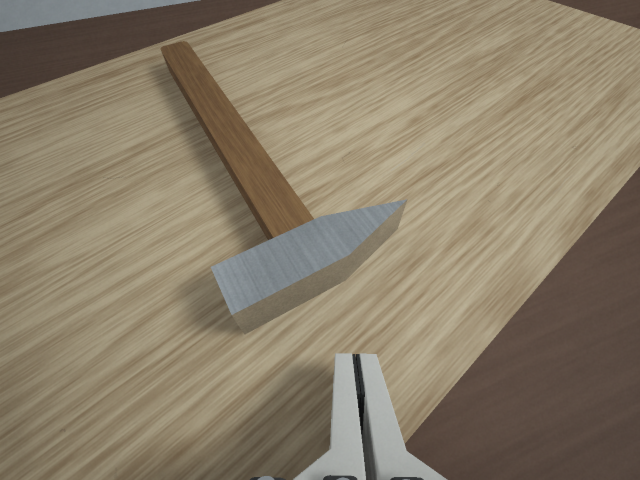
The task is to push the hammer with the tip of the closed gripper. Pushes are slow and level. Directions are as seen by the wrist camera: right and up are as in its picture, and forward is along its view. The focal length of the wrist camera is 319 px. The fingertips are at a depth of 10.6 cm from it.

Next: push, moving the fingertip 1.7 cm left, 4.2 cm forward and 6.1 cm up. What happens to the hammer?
It slides, and turns counterclockwise by about 15° (seen from above).

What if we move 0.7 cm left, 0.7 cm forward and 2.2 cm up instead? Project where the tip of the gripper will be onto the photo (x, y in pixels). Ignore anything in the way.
(332, 307)

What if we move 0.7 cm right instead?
(374, 377)

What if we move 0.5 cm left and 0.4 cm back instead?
(340, 382)

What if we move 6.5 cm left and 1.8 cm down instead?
(158, 433)
